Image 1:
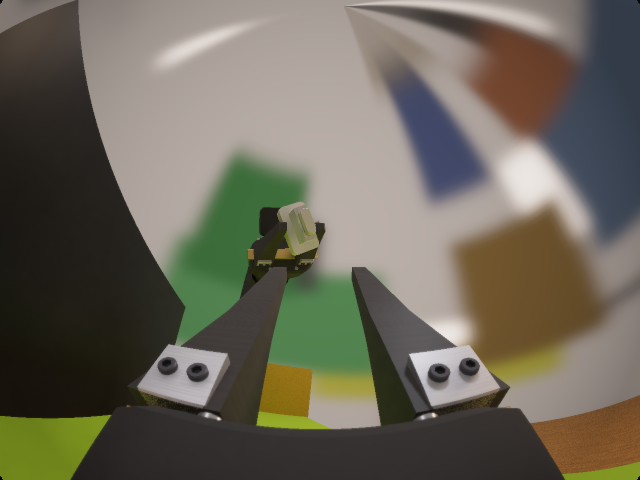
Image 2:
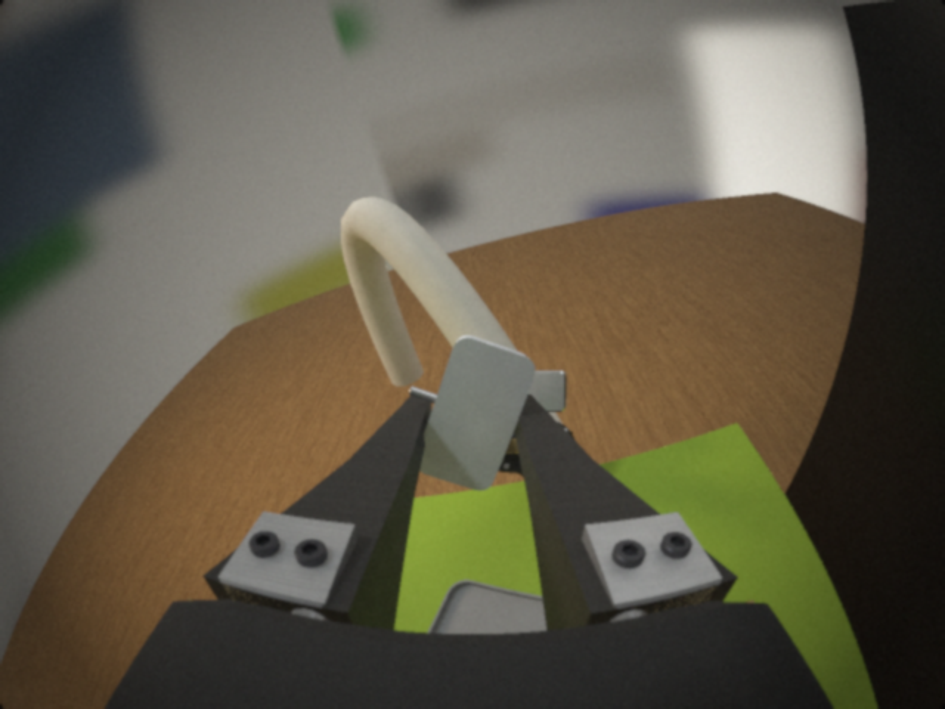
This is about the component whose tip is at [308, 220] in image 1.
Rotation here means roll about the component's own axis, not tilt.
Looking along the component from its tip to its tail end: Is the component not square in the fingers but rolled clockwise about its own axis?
No
